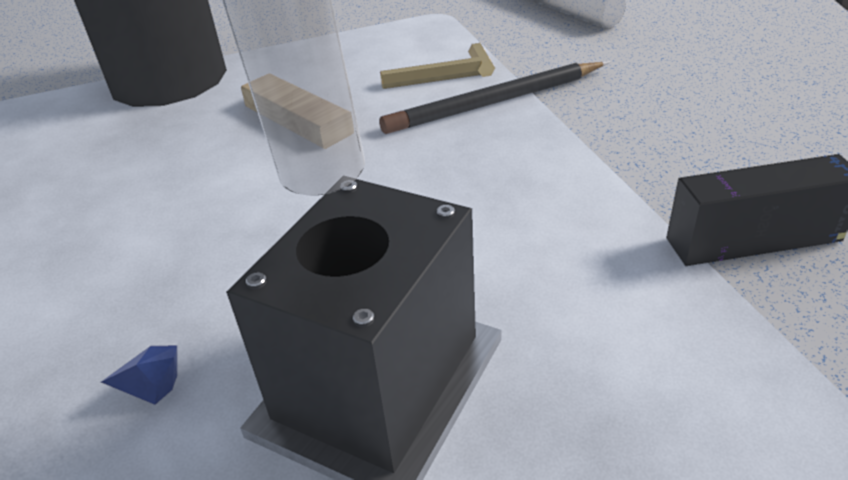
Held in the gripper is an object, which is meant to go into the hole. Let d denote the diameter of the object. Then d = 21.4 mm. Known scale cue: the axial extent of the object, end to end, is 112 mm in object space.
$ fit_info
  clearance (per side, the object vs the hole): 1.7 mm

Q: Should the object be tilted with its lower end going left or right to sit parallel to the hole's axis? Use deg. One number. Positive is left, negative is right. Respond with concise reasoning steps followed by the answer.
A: Lower end at (322, 170)
30 mm back along its center line: (293, 58)
If it were straight, that would be at (300, 56)
The difference has a component of 7.6 px left
At about 4.67 px/mm, that's 7.6 / 4.67 = 1.6 mm
Its tail end leans asin(1.6 / 30) = 3° that way, so its lower end points right
Final answer: 3
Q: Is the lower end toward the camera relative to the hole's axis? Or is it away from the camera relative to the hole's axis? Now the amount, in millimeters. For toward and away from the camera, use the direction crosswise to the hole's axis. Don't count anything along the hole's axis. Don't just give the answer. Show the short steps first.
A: Lower end at (322, 170), hole at (342, 244)
Gap along the axis ≈ 22.7 mm
Pushed straight in, it lands at (336, 241)
Its miss has a component of 4.1 px away from the camera
Scale that way ≈ 2.39 px/mm
Offset = 4.1 / 2.39 = 1.7 mm
Final answer: away, 1.7 mm
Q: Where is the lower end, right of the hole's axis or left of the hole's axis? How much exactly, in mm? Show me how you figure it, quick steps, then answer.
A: Lower end at (322, 170), hole at (342, 244)
Gap along the axis ≈ 22.7 mm
Pushed straight in, it lands at (336, 241)
Its miss has a component of 5.7 px left
Scale that way ≈ 3.81 px/mm
Offset = 5.7 / 3.81 = 1.5 mm
Final answer: left, 1.5 mm
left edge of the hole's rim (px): (295, 253)
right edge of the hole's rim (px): (388, 236)
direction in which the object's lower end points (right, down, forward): [0.11, 0.74, 0.66]
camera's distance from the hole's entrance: 18.4 cm
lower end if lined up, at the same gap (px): (329, 173)
